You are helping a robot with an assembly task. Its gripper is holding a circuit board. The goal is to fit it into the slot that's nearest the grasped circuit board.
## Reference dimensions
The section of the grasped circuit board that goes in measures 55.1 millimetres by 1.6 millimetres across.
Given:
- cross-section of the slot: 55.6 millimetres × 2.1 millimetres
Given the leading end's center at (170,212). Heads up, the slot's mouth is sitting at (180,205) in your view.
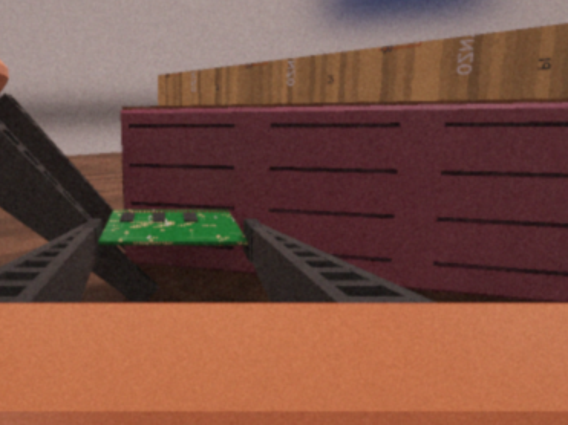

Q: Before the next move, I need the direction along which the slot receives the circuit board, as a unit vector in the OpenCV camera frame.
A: [0.33, -0.17, 0.93]
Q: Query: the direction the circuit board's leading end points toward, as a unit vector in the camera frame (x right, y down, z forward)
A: [0.00, -0.17, 0.98]
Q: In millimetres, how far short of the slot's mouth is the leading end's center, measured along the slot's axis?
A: 16 mm
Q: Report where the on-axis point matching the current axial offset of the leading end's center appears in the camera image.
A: (170,212)
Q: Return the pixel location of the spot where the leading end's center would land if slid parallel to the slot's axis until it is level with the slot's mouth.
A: (180,205)
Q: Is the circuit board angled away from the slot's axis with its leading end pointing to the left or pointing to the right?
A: left
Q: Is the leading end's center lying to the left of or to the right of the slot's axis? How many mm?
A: 0 mm
